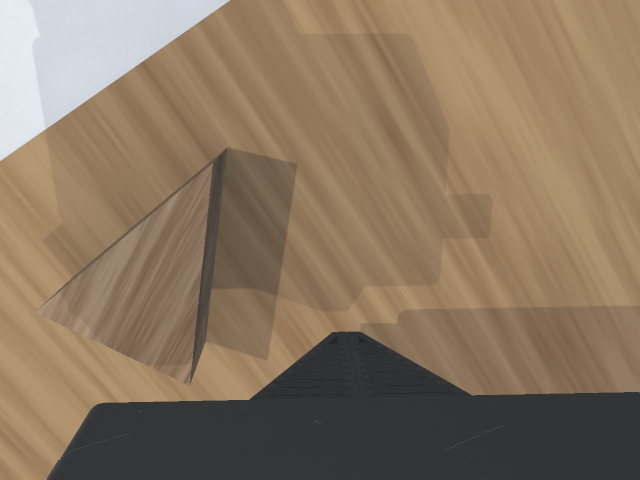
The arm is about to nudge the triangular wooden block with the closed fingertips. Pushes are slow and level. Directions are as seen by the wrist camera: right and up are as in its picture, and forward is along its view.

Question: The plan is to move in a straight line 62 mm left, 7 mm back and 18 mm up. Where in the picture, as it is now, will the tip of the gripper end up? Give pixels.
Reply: [129, 279]

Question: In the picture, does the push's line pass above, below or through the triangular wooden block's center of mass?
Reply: Below it

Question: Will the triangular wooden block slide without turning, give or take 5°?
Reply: No

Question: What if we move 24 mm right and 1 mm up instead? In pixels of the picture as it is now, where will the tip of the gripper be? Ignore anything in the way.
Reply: [428, 333]

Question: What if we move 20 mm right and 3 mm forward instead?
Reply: [412, 335]

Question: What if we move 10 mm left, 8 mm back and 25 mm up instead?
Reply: [312, 255]
